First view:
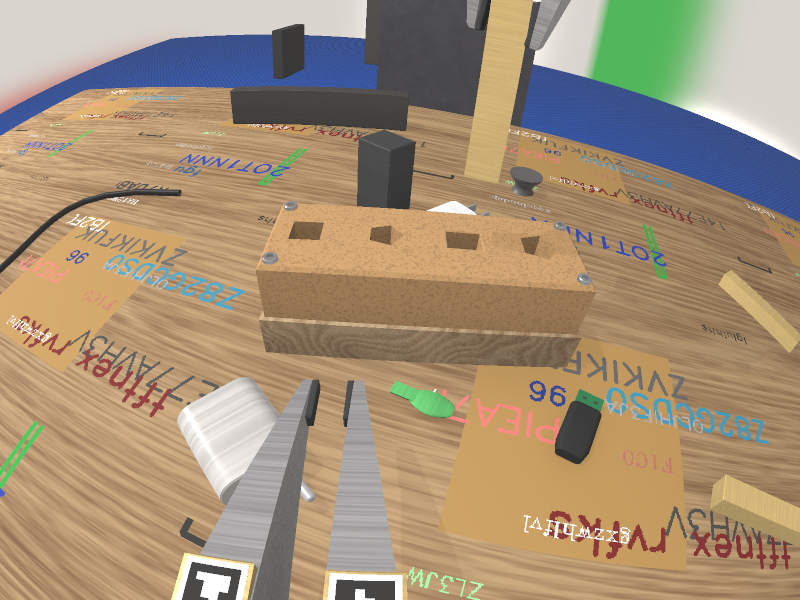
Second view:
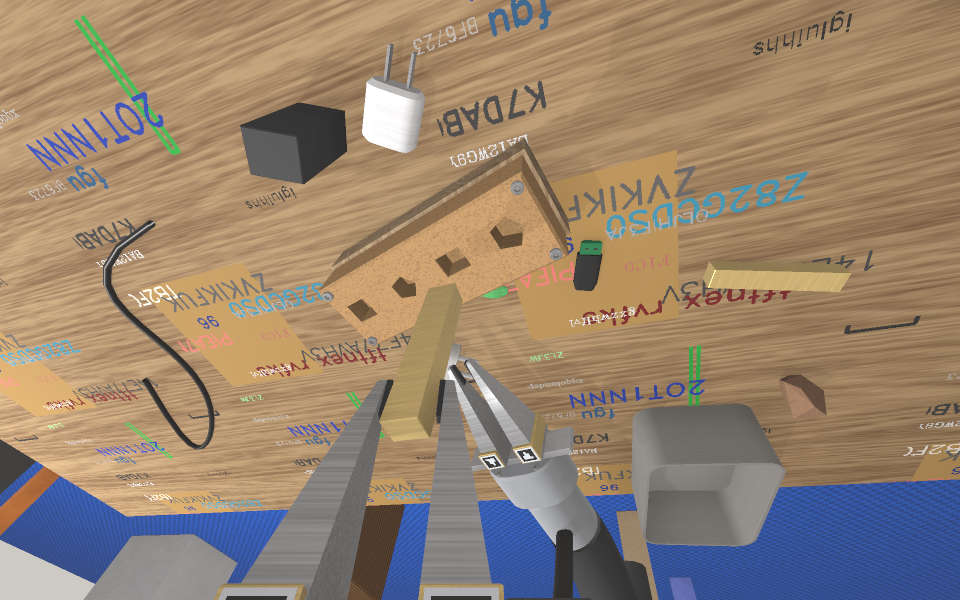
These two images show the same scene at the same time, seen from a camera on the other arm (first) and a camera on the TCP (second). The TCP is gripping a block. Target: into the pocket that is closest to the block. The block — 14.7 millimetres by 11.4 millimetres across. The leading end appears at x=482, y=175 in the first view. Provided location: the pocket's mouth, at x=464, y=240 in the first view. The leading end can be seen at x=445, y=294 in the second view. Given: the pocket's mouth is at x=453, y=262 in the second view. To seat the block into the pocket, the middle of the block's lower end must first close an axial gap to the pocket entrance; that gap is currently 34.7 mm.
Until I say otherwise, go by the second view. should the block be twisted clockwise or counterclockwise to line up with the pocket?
counterclockwise
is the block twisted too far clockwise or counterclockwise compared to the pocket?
clockwise
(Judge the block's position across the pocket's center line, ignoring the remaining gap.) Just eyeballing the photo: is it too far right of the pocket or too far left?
It's too far right.
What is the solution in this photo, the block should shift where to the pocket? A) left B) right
A
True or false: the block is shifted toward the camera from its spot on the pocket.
True
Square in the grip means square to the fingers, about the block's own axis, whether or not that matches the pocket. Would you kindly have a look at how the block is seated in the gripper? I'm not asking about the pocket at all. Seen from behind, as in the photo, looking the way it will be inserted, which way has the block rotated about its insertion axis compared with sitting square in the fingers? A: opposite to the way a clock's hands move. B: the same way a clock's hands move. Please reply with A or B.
A
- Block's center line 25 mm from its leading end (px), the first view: x=492, y=121
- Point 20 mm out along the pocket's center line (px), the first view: x=471, y=204
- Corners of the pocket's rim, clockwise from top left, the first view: x=446, y=230, x=479, y=233, x=483, y=250, x=448, y=247
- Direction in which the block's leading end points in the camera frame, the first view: [-0.07, 0.73, 0.68]
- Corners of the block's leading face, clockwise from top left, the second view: x=428, y=288, x=455, y=282, x=462, y=300, x=436, y=305
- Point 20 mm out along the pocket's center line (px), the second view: x=447, y=281
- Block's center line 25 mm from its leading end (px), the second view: x=436, y=324
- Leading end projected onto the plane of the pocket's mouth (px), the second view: x=456, y=260
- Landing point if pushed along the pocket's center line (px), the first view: x=469, y=239
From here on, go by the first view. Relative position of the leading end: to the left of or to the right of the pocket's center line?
Right
